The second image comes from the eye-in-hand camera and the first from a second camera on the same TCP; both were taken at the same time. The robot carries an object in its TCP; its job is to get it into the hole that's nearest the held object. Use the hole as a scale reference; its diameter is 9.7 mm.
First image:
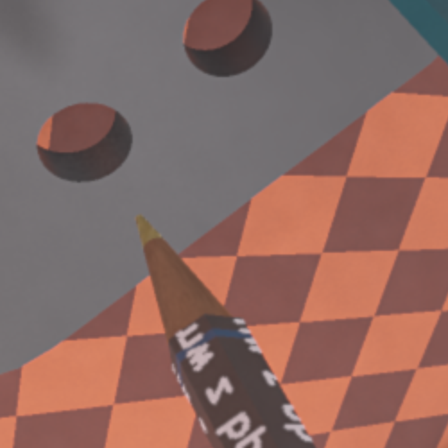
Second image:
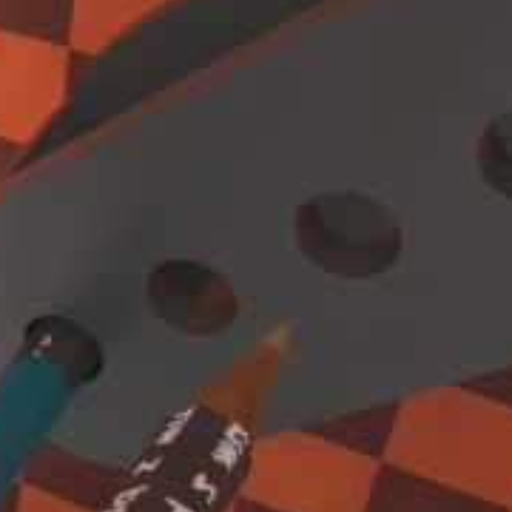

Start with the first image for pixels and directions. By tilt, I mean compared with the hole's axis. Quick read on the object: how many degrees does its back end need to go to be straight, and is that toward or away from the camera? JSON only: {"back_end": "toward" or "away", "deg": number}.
{"back_end": "toward", "deg": 3}

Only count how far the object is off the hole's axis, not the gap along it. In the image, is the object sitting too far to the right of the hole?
Yes
